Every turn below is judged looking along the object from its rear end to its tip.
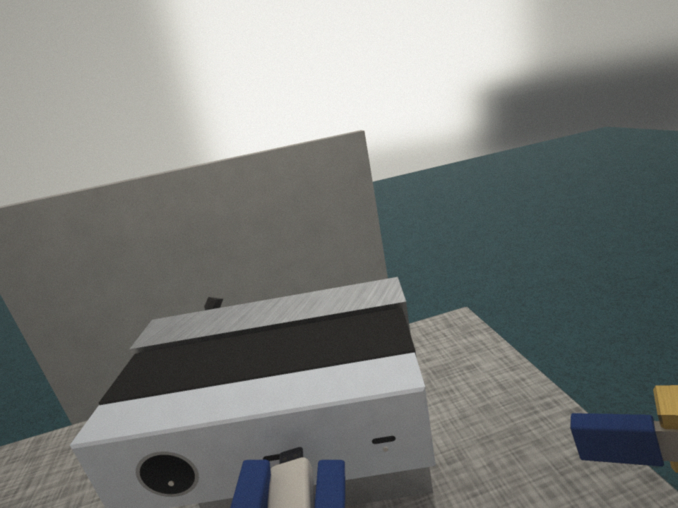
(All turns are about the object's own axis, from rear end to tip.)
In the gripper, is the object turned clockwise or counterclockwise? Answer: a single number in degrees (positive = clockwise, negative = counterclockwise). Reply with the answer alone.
-15.7

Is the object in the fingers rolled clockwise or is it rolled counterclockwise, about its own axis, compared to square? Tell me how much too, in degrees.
15.7 degrees counterclockwise

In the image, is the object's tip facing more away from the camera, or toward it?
away
